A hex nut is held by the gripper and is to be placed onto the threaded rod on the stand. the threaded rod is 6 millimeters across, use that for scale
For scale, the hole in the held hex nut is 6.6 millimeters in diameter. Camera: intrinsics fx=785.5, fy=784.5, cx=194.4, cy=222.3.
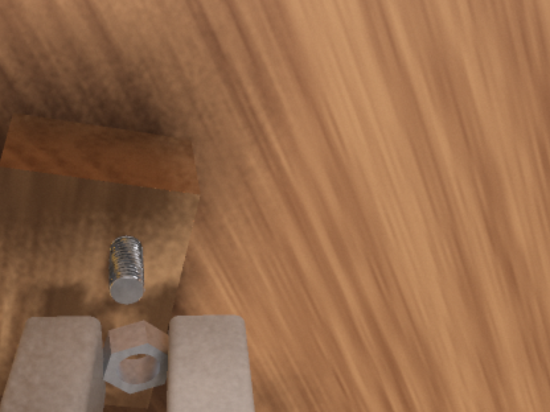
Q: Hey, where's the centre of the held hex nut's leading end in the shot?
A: (134, 344)
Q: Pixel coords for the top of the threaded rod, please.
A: (126, 291)
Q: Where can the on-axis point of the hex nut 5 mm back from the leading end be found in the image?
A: (138, 368)
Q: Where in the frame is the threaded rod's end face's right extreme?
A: (144, 290)
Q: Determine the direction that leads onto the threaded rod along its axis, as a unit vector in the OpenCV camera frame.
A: [-0.08, -0.54, 0.84]
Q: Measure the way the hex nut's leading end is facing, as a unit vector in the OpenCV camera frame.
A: [-0.16, -0.60, 0.78]
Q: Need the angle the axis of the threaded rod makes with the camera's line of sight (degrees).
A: 37 deg
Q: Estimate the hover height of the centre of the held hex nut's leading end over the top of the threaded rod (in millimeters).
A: 10.8 mm
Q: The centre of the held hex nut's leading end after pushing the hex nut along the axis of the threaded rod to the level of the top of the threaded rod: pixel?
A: (133, 301)
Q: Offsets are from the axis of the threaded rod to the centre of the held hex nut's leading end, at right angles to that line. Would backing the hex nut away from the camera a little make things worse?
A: Yes
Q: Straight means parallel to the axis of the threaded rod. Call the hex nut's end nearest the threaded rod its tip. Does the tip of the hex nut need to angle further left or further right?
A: Further right
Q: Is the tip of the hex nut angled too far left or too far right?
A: Too far left
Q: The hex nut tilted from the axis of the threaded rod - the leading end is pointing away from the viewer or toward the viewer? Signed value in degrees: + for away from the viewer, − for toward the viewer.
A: -5
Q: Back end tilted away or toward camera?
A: away
